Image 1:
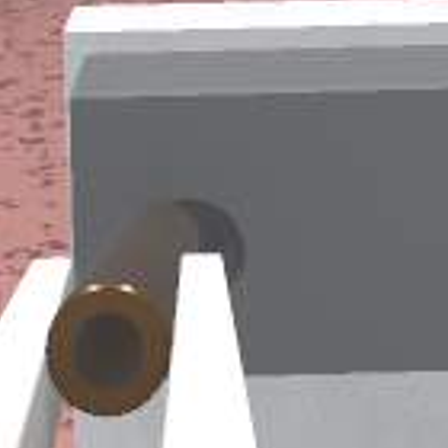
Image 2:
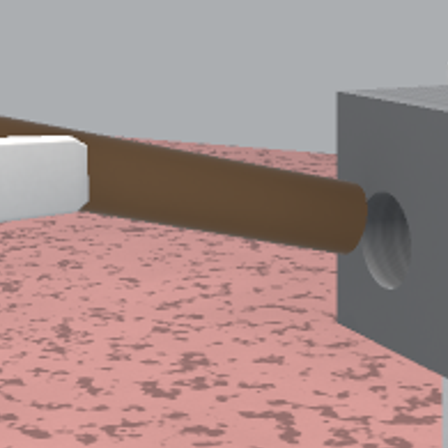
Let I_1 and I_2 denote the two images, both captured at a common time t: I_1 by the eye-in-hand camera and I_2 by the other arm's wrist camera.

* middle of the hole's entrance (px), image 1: (189, 254)
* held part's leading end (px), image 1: (157, 244)
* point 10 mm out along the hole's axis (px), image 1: (185, 289)
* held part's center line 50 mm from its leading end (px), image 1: (119, 325)
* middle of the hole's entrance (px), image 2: (385, 240)
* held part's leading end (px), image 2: (347, 218)
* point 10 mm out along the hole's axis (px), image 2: (315, 247)
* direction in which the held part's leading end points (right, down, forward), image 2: [0.91, 0.17, 0.37]
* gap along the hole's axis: 4 mm
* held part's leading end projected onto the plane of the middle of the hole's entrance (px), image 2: (372, 216)
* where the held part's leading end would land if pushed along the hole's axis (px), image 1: (159, 232)
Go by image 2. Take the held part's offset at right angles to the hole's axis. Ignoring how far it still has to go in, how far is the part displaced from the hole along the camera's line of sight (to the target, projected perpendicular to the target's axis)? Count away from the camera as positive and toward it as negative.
+3 mm
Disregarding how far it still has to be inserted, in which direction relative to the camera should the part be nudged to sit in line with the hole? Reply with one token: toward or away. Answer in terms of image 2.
toward
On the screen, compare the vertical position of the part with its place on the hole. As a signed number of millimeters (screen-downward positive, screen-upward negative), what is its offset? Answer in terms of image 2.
-3 mm
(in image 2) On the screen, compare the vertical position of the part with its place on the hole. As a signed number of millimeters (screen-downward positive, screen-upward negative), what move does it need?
+3 mm
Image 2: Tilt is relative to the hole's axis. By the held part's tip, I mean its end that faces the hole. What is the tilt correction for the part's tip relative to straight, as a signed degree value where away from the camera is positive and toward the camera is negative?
-3°
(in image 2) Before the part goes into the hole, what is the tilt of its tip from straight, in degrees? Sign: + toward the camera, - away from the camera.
-3°
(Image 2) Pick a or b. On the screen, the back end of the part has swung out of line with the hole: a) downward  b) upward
b
